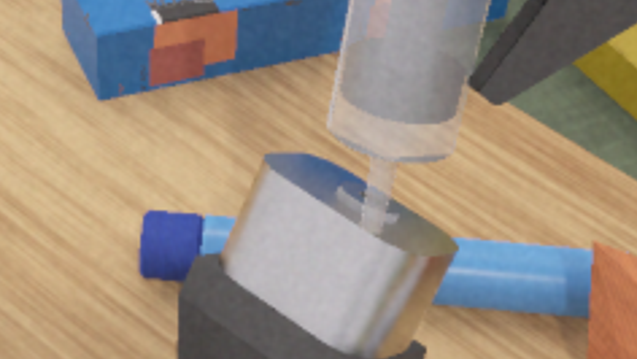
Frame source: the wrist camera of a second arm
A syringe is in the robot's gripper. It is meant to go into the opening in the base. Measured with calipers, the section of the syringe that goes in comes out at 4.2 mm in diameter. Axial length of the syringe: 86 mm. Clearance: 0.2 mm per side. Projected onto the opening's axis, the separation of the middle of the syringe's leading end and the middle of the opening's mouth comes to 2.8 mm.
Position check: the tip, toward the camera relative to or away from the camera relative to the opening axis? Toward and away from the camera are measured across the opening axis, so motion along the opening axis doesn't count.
toward

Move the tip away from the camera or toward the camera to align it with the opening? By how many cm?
away, 2.66 cm

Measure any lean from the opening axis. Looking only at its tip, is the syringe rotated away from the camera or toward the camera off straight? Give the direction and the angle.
Away from the camera, 10.8°

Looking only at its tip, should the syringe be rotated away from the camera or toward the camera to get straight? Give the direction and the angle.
Toward the camera, 10.8°

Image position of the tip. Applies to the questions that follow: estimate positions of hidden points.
(370, 228)

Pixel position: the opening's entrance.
(370, 197)

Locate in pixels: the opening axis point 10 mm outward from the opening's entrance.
(395, 146)

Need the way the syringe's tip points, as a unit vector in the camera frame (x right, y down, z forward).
[-0.16, 0.83, 0.53]

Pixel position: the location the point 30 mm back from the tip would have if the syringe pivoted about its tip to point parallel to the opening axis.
(455, 53)

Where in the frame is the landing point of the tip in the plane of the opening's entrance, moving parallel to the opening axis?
(363, 243)

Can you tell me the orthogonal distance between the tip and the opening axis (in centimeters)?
2.67 cm
